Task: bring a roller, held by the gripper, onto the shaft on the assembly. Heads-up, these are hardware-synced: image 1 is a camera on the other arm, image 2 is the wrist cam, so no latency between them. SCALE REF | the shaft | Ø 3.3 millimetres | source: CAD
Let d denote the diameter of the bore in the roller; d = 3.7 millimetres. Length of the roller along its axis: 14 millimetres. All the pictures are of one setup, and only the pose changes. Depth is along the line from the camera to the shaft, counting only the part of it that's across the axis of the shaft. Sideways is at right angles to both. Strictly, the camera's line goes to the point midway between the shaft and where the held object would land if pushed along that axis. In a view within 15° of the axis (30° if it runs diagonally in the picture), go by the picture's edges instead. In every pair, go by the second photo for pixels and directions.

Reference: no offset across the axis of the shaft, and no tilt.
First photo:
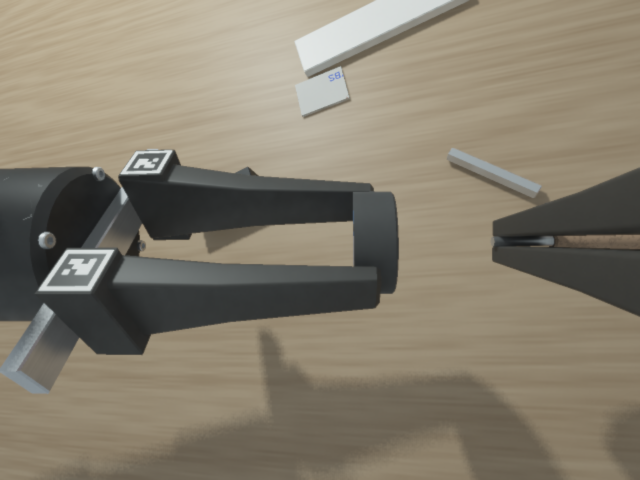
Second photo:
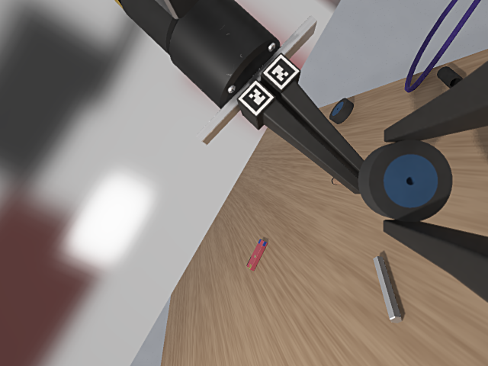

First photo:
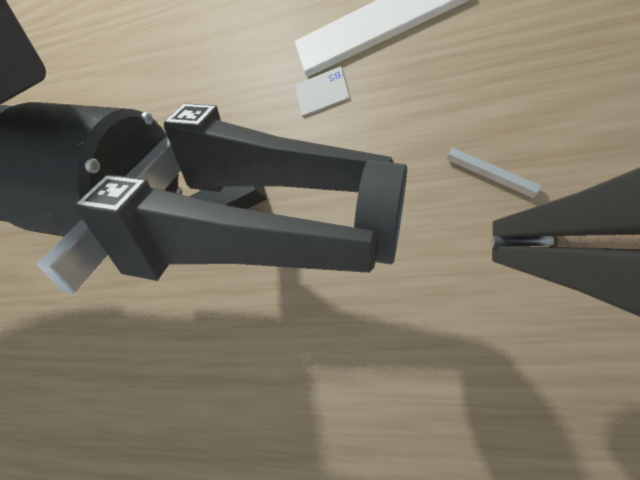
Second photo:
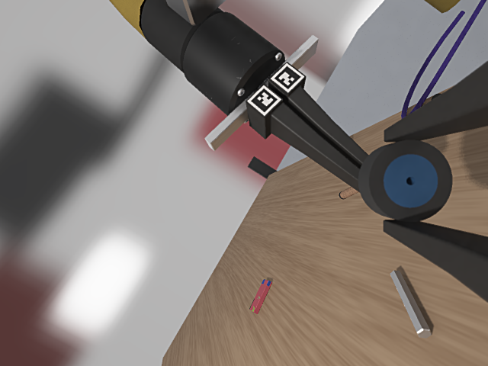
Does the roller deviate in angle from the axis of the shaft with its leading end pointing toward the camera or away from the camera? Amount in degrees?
away, 5.3°
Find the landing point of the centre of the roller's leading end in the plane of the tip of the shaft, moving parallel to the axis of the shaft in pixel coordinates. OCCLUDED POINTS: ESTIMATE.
(369, 191)
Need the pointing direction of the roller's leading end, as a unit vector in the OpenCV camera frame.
[0.03, -0.01, 1.00]

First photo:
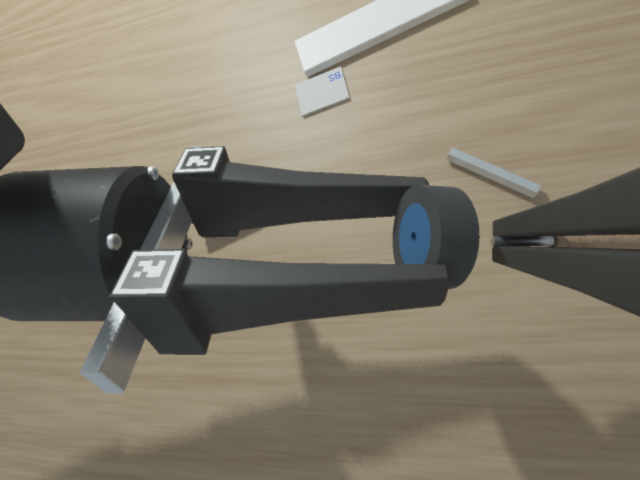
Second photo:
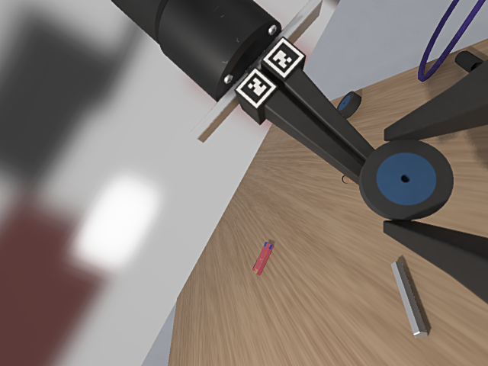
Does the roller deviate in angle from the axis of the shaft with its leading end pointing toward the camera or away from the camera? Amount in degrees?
away, 14.3°
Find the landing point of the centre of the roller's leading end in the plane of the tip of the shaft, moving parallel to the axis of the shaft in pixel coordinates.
(385, 183)
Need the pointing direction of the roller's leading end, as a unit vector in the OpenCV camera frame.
[0.29, 0.17, 0.94]

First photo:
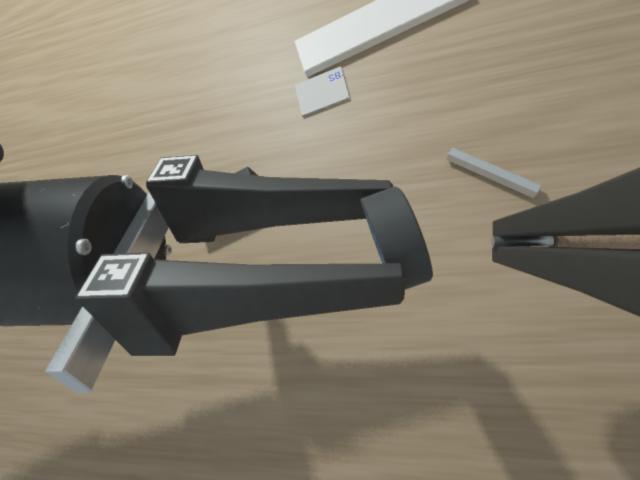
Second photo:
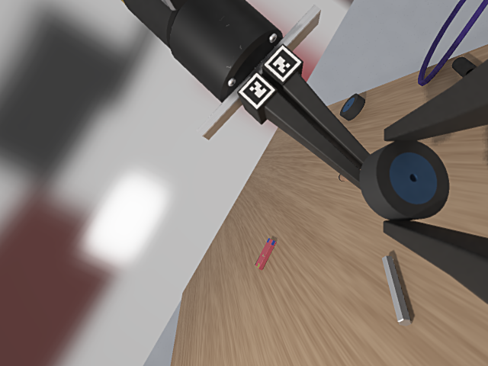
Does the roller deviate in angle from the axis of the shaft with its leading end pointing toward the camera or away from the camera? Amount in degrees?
toward, 14.7°
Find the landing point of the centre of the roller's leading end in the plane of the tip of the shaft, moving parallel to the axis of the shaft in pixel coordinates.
(372, 183)
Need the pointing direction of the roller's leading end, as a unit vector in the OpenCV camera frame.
[-0.17, 0.21, 0.96]

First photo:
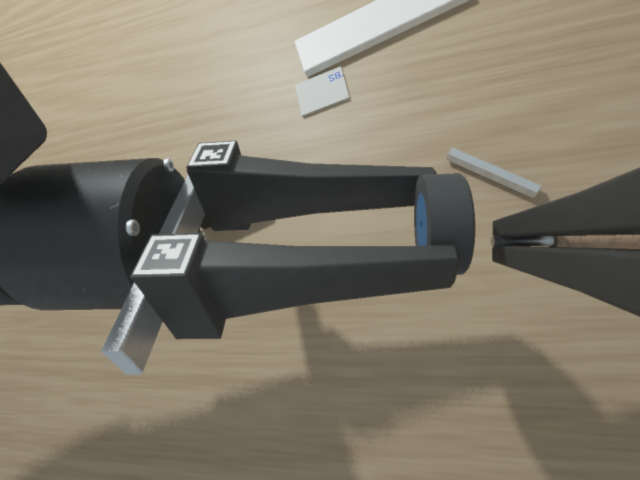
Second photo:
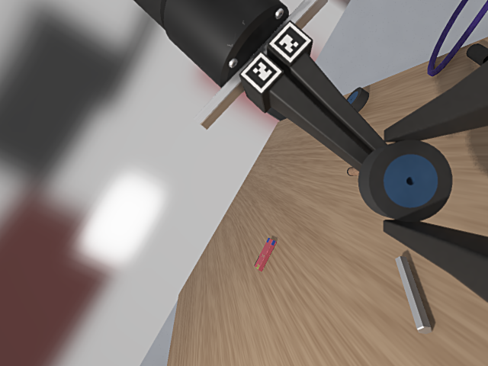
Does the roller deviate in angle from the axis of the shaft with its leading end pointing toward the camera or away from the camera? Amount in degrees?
toward, 2.0°
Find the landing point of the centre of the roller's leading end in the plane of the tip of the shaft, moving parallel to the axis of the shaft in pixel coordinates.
(386, 180)
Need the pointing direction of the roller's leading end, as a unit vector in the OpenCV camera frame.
[0.03, -0.01, 1.00]

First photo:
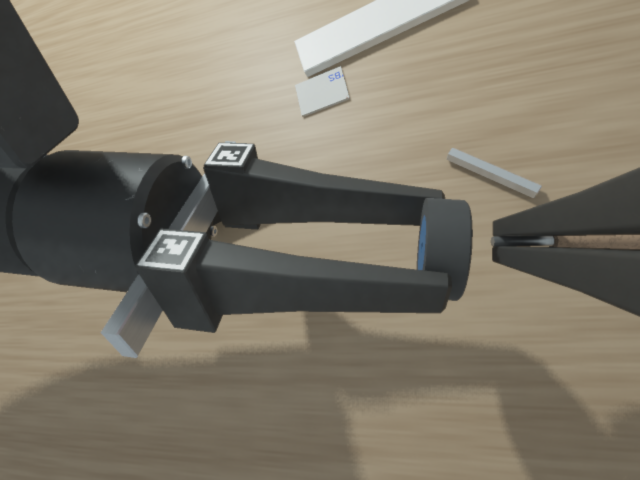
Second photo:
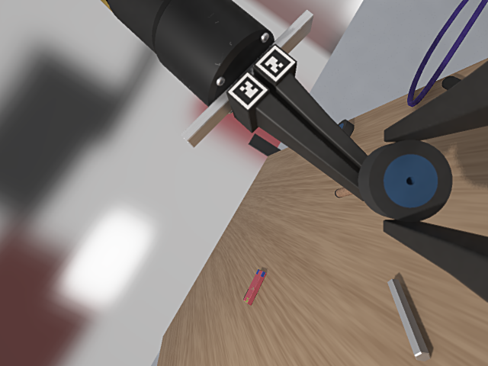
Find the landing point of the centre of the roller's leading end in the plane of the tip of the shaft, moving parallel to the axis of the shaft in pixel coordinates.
(385, 183)
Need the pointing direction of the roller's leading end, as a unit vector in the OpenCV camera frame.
[0.03, -0.01, 1.00]
